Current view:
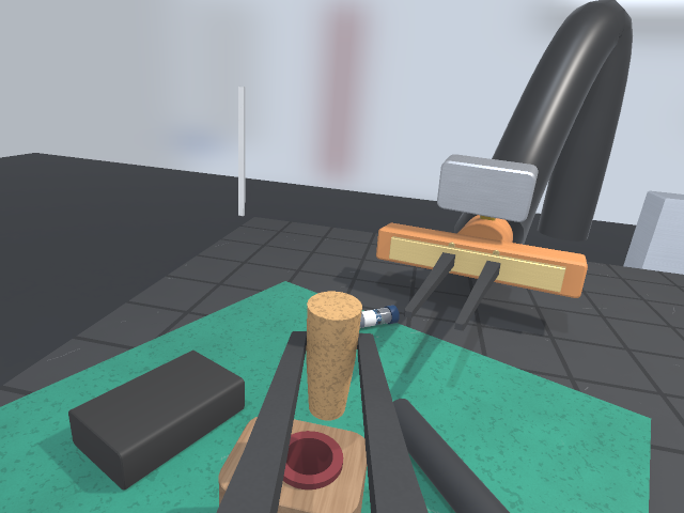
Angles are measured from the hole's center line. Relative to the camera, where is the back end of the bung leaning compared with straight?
Toward the camera
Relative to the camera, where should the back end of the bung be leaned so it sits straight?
Away from the camera
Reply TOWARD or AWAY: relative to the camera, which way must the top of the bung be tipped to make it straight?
AWAY
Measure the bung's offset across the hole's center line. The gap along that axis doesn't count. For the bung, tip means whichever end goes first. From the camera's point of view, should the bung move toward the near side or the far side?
Toward the near side.
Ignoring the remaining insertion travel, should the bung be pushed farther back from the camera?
No.
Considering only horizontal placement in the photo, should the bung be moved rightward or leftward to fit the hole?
It should be moved leftward.
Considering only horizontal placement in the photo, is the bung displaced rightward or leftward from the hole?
It's displaced rightward.
